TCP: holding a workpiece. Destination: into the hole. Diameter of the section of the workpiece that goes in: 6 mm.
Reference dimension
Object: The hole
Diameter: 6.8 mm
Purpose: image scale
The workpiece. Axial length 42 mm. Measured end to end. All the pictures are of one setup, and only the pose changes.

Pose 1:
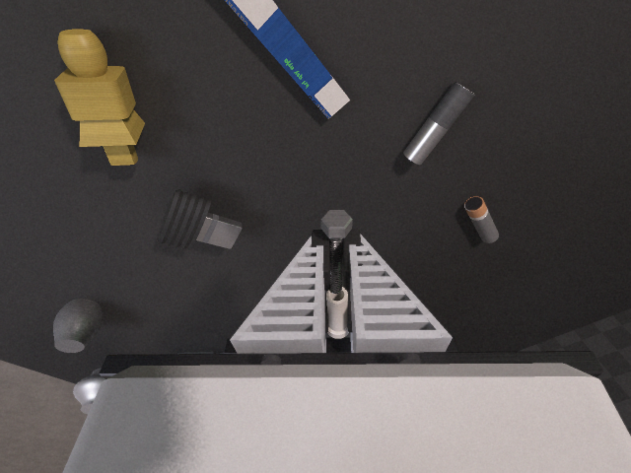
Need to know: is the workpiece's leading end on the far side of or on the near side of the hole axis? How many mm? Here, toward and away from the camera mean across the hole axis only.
near side, 3 mm
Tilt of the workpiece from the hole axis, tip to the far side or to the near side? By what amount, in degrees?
near side, 1.0 deg
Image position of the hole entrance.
[337, 294]
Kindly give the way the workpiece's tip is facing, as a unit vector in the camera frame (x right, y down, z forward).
[0.03, 0.69, 0.73]

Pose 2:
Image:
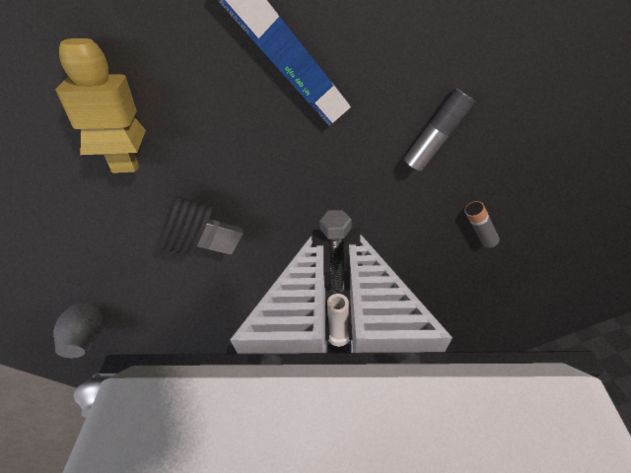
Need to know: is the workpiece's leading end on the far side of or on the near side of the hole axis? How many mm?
0 mm
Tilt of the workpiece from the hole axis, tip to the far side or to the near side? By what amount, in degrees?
0.0 deg
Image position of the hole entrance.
[337, 302]
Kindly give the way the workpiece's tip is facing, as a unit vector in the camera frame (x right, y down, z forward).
[0.06, 0.67, 0.74]

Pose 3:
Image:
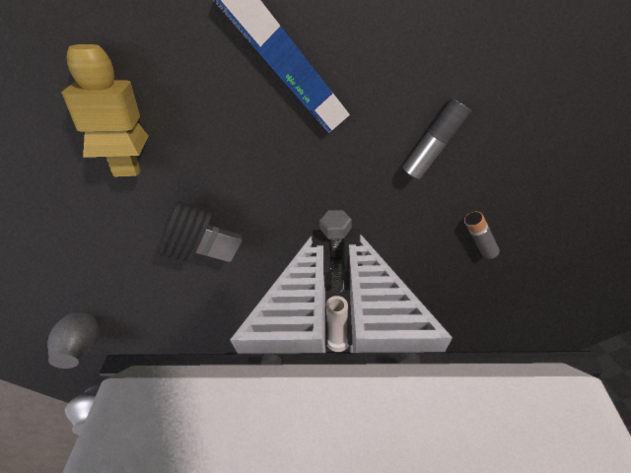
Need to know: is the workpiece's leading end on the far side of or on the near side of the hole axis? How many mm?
far side, 1 mm
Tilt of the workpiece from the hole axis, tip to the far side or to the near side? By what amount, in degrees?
far side, 3.5 deg
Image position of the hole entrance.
[336, 305]
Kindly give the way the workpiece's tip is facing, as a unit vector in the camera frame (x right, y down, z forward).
[0.06, 0.67, 0.74]

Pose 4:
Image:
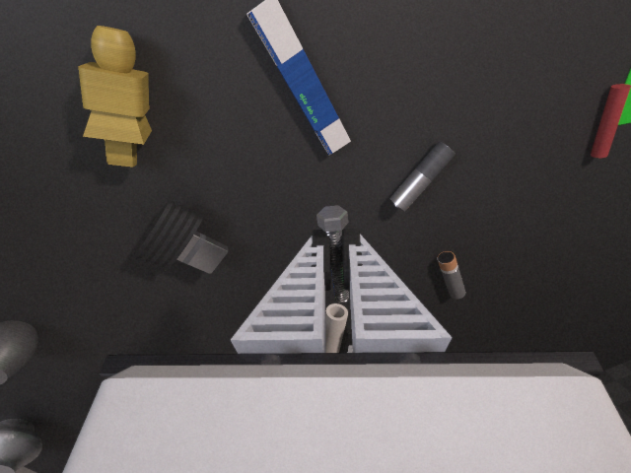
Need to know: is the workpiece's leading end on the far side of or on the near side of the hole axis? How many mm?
near side, 3 mm
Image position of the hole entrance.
[337, 311]
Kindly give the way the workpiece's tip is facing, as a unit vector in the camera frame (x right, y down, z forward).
[0.13, 0.81, 0.57]

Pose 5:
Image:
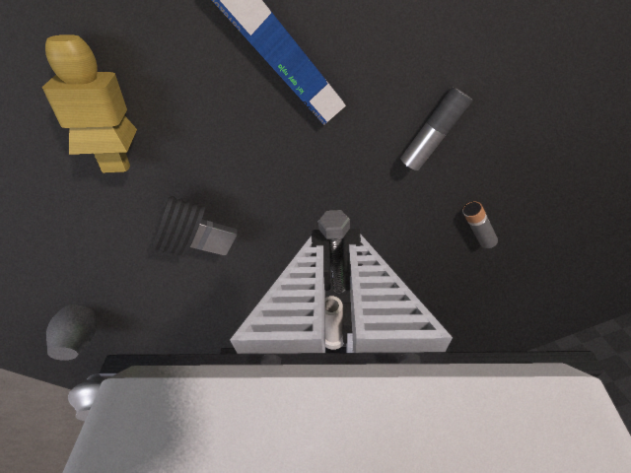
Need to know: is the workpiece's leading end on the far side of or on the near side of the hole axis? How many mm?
far side, 3 mm
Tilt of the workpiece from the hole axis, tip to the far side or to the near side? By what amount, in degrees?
near side, 0.1 deg
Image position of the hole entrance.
[331, 305]
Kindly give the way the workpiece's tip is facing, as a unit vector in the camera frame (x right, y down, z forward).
[0.10, 0.67, 0.73]

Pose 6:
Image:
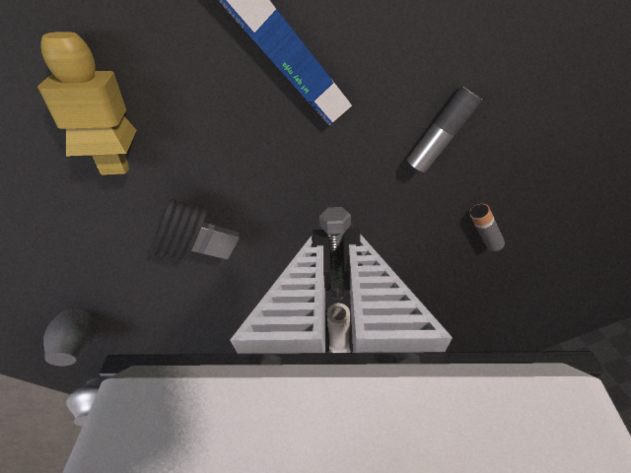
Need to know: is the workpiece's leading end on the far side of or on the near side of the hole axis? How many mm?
far side, 4 mm
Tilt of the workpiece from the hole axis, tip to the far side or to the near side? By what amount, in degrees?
near side, 8.4 deg
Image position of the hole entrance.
[338, 313]
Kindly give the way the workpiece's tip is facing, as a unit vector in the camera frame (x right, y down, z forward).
[0.07, 0.77, 0.63]

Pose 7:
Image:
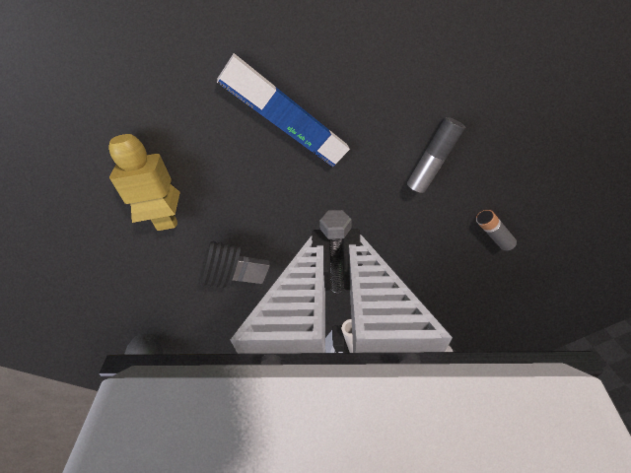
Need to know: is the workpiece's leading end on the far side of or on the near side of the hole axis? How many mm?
near side, 3 mm
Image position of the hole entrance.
[350, 327]
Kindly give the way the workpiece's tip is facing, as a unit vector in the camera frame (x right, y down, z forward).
[0.06, 0.67, 0.74]

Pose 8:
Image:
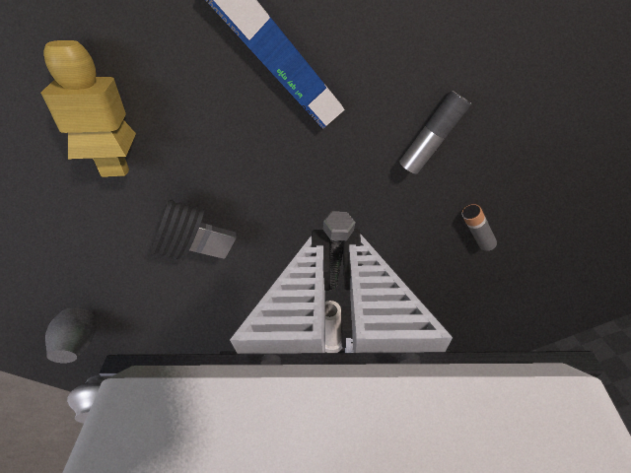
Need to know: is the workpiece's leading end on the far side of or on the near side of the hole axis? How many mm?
far side, 6 mm
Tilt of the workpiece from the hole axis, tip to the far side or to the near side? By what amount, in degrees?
far side, 3.2 deg
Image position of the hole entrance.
[330, 310]
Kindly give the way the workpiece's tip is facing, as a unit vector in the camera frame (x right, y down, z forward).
[-0.04, 0.63, 0.77]
